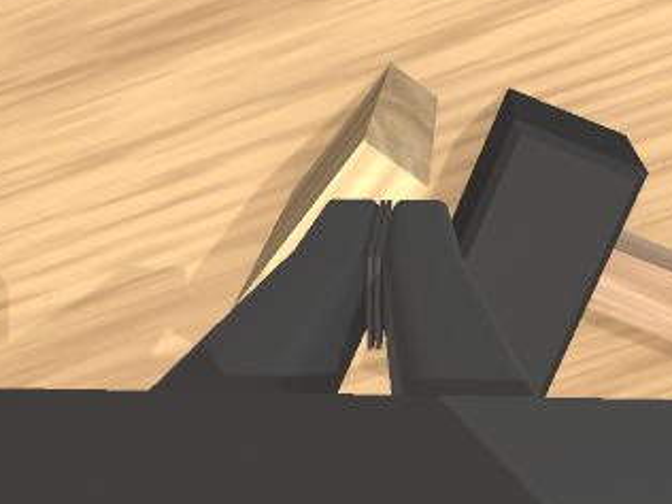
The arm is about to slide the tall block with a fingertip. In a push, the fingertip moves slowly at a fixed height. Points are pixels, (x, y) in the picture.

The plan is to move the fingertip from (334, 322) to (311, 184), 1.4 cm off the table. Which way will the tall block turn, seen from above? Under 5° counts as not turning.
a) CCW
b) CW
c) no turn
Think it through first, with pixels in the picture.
In the picture, it goes mostly up.
The center of mass is at (348, 190). Projected to the push's height, it's at (359, 158).
The push's line passes left of the center of mass.
Pushing up, left of the center of mass, turns it clockwise.
Answer: b
